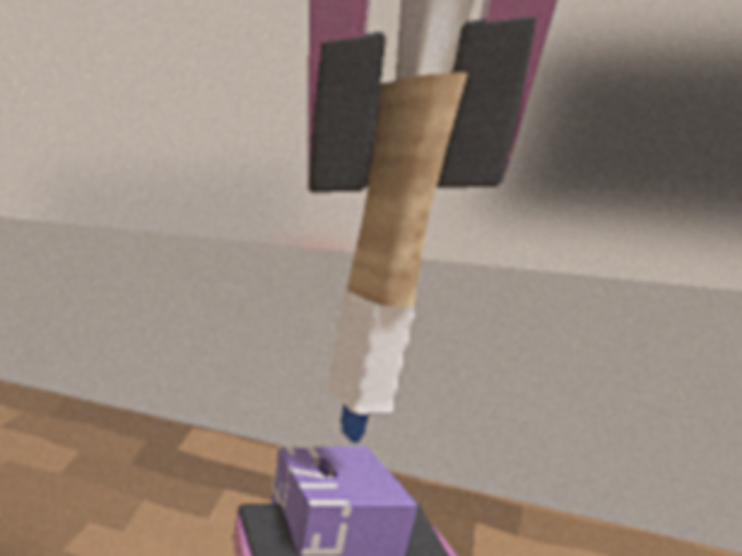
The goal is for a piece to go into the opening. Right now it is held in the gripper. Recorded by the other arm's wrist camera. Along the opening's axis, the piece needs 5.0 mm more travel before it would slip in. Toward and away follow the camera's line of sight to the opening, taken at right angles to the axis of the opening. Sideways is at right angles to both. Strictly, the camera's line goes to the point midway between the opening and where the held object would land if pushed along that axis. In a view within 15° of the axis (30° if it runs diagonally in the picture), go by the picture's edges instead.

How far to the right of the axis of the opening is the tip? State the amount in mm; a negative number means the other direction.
+2.8

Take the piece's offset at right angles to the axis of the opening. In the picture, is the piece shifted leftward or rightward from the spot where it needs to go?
It's shifted rightward.

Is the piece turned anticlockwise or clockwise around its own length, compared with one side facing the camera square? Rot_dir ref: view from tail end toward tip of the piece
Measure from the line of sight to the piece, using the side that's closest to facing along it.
anticlockwise

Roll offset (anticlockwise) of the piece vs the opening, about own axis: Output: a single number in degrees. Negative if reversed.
+5

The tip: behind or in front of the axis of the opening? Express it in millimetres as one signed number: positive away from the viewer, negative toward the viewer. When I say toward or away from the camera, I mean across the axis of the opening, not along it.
+1.4

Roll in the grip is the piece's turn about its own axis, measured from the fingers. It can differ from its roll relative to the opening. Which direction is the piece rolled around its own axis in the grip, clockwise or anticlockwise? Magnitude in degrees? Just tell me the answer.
26° anticlockwise

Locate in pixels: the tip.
x=350, y=437

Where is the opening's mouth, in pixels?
x=324, y=467

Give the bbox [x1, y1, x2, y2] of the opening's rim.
[311, 457, 338, 478]

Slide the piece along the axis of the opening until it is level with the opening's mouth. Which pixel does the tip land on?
x=344, y=466

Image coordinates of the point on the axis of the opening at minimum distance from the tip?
x=329, y=437
